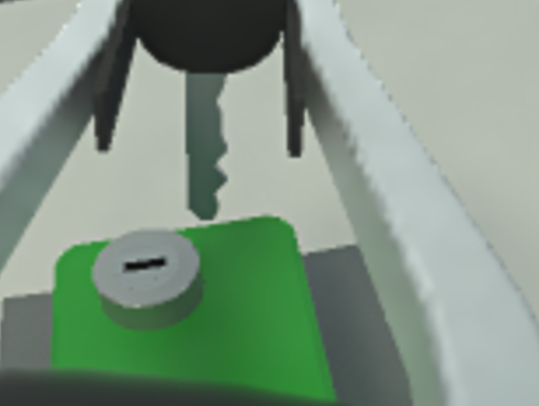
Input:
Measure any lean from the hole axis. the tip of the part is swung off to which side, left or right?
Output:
left
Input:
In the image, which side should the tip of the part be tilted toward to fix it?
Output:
Right
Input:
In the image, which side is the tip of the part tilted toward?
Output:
Left
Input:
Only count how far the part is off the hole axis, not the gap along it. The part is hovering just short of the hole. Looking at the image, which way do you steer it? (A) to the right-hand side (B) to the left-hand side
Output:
B
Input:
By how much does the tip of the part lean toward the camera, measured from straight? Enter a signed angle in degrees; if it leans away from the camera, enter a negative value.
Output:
4.4°
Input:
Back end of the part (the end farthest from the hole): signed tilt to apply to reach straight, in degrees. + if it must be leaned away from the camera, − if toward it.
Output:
-4.4°
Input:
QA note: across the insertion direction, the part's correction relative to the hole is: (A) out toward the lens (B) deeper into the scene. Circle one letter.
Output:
A
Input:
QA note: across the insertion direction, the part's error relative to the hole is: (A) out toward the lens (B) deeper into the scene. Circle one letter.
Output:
B
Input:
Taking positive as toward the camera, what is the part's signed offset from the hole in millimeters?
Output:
-2.2 mm
